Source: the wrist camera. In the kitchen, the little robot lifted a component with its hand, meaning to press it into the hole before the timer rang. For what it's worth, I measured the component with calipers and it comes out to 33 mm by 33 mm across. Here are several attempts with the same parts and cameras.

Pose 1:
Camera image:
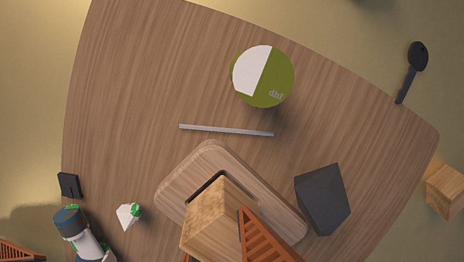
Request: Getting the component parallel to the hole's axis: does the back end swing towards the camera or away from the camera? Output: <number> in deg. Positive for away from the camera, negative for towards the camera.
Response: 0
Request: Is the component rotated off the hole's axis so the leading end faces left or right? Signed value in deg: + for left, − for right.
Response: 0
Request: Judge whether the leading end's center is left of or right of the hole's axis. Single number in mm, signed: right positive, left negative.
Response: -0.3
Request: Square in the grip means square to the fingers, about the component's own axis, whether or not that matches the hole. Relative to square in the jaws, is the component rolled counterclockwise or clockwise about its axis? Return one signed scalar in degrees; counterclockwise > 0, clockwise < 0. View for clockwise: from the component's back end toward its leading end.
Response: 0

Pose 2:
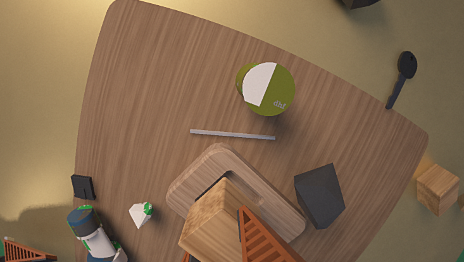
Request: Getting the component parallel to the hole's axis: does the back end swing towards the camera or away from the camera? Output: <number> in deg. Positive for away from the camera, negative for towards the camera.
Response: +5
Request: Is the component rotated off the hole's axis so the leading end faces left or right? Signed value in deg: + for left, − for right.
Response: -4
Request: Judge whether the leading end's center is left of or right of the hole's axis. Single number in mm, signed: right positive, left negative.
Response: -3.7
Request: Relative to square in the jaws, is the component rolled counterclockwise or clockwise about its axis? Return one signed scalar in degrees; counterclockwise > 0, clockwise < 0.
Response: 0

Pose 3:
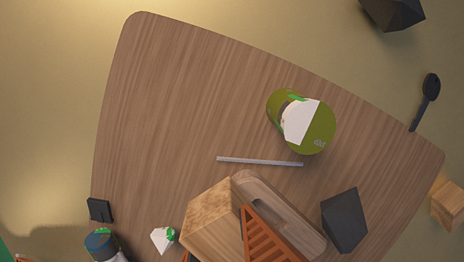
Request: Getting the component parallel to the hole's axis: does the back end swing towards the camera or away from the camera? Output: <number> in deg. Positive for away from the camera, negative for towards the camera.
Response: +3
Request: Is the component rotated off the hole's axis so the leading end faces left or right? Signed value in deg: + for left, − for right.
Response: -1
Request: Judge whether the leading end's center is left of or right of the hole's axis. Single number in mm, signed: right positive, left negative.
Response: -19.6
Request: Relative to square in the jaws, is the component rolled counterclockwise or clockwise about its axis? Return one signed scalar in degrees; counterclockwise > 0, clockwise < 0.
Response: -8

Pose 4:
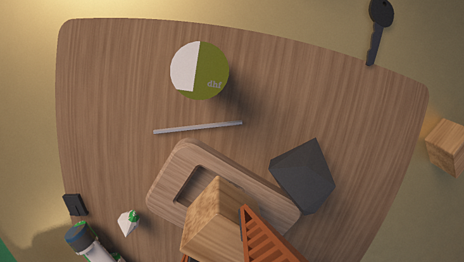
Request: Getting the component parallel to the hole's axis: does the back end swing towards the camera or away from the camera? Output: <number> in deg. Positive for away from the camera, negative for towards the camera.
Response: 0
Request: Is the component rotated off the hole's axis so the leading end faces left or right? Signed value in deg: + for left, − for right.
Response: 0
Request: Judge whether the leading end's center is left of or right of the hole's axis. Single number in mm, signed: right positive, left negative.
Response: +9.5
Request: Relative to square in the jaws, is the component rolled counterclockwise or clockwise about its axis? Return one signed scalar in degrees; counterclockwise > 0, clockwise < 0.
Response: +6

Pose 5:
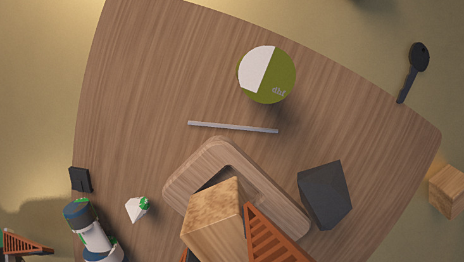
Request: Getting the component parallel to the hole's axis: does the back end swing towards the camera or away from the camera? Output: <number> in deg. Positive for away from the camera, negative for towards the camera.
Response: 0
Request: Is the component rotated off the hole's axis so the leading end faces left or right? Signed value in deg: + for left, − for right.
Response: 0
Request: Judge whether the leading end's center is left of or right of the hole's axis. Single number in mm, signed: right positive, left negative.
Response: -2.5
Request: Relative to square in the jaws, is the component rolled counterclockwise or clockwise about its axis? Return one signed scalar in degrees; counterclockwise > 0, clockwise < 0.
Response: -17

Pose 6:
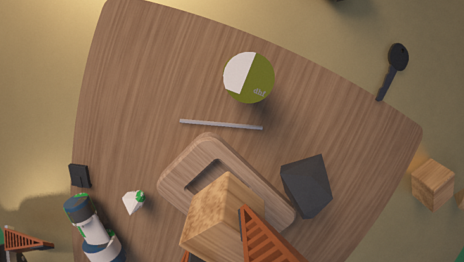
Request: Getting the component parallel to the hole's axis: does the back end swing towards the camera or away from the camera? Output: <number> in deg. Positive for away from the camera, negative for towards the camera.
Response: -10
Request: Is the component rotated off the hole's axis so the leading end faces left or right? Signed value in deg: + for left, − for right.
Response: -6
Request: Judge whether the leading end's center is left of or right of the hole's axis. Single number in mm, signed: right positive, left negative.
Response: +6.7
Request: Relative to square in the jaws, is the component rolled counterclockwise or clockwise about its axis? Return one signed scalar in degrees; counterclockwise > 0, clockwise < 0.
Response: 0

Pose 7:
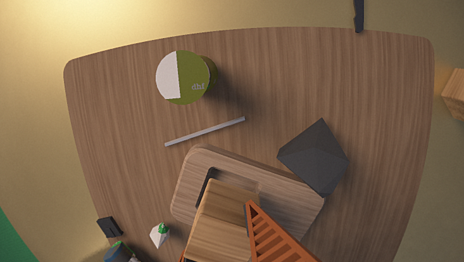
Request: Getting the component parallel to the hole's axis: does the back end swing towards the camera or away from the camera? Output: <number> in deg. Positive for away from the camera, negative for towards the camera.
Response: 0
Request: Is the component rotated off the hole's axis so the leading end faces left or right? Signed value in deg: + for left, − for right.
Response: 0
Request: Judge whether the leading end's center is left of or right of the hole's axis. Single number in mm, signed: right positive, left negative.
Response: -0.2
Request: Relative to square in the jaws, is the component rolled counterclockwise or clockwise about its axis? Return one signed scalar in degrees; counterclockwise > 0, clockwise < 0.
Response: +25

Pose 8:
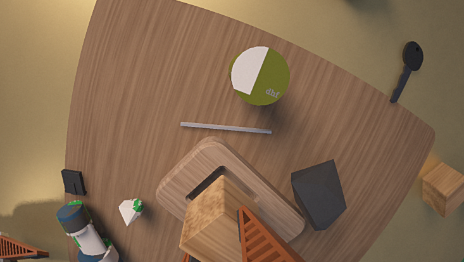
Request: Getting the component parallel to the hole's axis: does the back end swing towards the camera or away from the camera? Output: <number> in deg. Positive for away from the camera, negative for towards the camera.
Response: 0
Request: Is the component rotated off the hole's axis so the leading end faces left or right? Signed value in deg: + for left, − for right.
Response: 0
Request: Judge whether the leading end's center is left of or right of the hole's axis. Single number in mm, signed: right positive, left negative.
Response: 0.0
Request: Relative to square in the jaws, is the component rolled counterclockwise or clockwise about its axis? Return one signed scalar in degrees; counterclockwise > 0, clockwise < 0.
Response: 0
